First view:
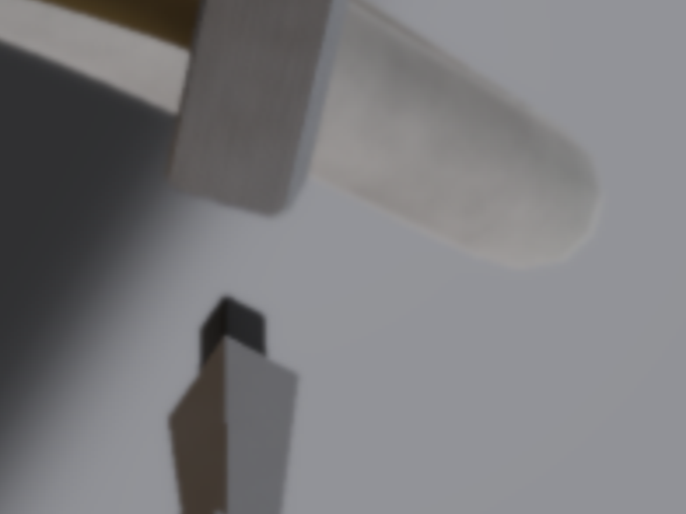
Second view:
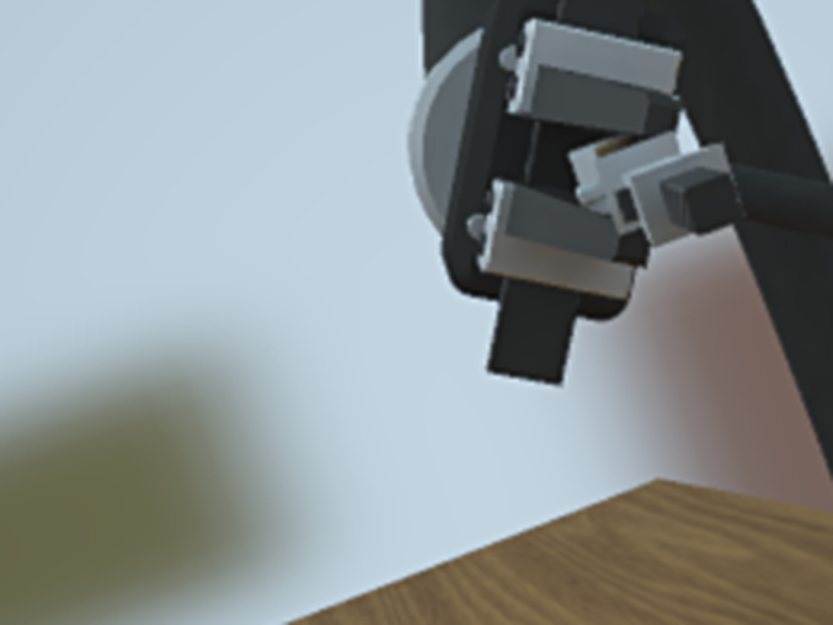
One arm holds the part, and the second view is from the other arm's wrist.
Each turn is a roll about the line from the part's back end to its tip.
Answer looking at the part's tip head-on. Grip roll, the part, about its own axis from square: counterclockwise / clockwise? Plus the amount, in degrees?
counterclockwise, 32 degrees
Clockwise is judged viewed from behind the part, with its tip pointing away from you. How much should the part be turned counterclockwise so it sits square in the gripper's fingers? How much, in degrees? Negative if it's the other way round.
32
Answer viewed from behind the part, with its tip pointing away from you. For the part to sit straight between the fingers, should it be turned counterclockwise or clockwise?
counterclockwise
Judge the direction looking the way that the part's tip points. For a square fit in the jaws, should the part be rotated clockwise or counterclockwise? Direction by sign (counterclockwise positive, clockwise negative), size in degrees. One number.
32
